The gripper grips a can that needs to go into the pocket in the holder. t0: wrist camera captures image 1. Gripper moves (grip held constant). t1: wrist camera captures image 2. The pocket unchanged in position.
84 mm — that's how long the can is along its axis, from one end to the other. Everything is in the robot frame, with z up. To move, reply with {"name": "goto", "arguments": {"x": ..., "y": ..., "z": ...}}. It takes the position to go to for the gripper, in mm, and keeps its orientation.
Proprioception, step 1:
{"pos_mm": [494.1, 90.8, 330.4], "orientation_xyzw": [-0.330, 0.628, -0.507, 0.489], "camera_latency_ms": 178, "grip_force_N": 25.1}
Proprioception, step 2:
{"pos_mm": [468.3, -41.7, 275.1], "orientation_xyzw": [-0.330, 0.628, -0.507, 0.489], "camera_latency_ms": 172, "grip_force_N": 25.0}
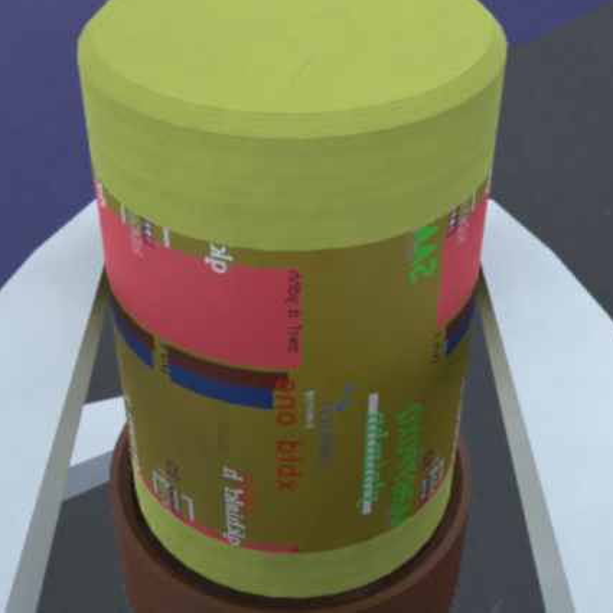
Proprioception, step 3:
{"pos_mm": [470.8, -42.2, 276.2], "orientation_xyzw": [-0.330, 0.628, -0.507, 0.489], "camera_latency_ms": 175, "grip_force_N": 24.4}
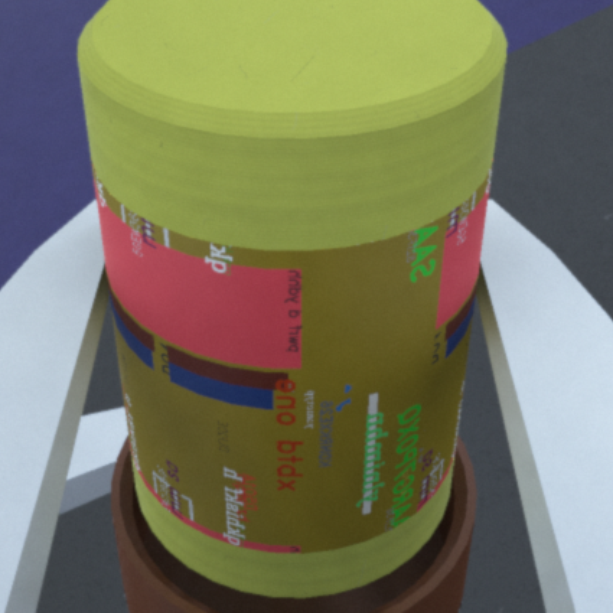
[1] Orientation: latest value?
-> [-0.330, 0.628, -0.507, 0.489]

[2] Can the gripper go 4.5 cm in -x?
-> {"name": "goto", "arguments": {"x": 425.8, "y": -42.2, "z": 276.2}}
